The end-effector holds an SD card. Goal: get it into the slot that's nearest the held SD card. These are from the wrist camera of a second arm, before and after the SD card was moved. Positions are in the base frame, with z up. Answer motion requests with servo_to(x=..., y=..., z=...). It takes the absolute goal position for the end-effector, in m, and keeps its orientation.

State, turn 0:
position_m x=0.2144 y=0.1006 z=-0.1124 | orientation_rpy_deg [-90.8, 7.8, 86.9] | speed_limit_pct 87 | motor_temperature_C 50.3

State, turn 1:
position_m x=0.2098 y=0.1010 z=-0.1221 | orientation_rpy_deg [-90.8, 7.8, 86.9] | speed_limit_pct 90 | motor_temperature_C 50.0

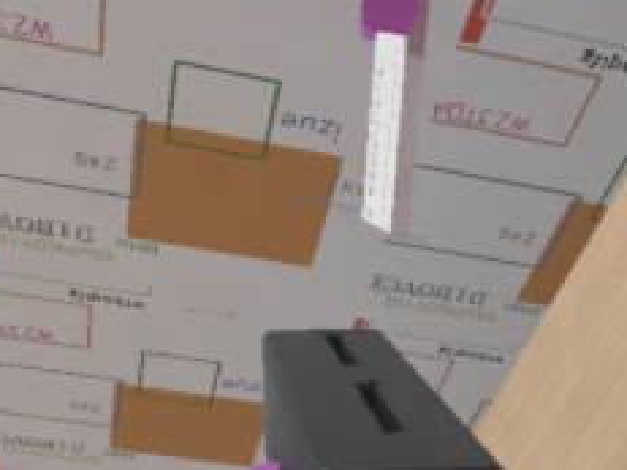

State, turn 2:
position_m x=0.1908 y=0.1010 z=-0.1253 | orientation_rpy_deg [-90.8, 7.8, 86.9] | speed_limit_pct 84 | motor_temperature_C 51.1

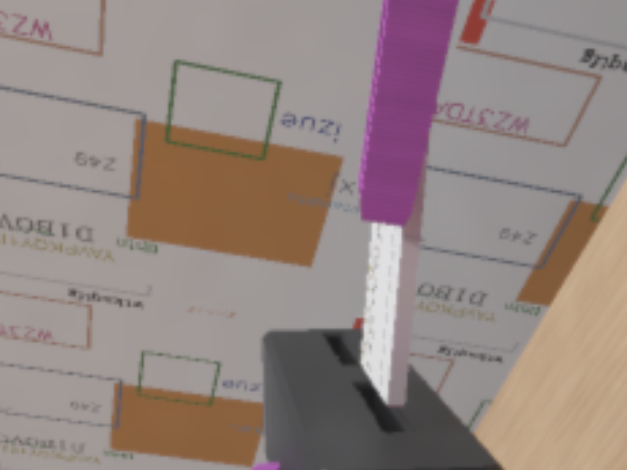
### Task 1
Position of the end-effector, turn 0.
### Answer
x=0.2144 y=0.1006 z=-0.1124

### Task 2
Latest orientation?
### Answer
[-90.8, 7.8, 86.9]

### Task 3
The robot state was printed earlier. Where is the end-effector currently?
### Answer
x=0.1908 y=0.1010 z=-0.1253
